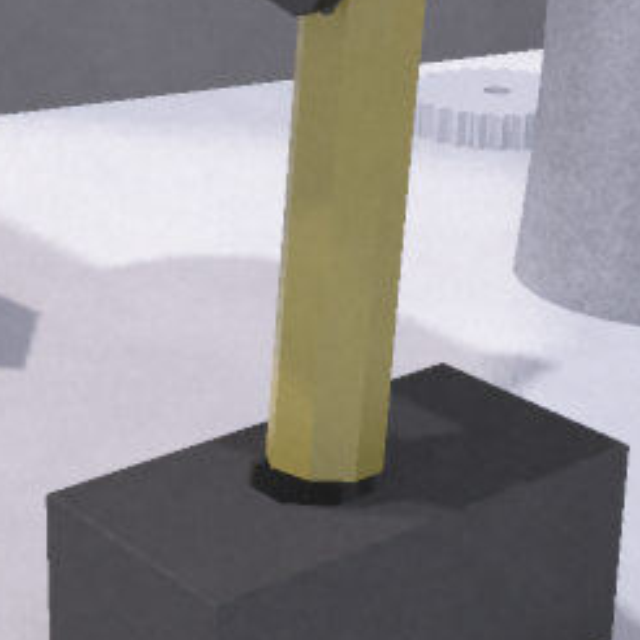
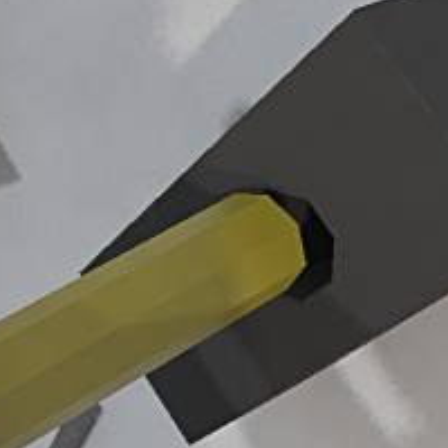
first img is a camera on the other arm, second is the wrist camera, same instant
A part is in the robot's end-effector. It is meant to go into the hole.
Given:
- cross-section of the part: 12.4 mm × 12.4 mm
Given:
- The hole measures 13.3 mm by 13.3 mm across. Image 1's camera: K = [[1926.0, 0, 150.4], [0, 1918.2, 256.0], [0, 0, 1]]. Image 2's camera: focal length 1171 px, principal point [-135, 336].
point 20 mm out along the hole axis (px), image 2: [174, 298]
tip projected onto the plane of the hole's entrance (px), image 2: [274, 235]
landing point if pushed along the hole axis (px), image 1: [323, 482]
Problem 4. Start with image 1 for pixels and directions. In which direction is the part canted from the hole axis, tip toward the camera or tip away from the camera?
toward
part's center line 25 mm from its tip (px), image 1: [341, 244]
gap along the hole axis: 3 mm
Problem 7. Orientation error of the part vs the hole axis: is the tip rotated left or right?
left
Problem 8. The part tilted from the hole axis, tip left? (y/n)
yes
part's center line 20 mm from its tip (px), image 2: [144, 307]
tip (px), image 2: [261, 241]
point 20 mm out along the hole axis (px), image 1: [316, 311]
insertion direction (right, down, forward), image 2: [0.81, -0.33, 0.49]
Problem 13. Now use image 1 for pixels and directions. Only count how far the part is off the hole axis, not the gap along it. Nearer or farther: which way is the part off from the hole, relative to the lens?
Nearer
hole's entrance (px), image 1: [311, 476]
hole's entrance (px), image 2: [283, 247]
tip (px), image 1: [323, 460]
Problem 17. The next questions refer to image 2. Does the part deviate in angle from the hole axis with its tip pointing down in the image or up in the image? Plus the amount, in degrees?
up, 4 degrees
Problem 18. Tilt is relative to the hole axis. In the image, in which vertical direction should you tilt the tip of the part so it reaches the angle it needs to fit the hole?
Down
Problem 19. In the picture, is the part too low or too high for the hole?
It's too high in the picture.
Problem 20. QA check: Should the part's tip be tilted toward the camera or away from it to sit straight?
The tip should be tilted 6° away from the camera.
